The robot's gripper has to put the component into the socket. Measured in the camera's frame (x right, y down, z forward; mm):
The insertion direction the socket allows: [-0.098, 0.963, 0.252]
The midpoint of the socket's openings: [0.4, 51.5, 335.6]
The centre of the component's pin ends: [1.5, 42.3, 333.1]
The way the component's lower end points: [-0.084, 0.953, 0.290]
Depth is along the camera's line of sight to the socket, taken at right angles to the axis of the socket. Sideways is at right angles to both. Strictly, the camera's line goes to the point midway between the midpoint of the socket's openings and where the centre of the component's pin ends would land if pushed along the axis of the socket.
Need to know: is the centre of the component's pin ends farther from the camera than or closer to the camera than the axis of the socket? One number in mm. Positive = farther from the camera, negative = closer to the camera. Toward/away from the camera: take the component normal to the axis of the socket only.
-0.1
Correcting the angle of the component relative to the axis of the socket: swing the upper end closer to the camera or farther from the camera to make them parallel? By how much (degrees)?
farther, 2°
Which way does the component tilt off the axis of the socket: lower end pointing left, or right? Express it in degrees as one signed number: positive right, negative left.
1
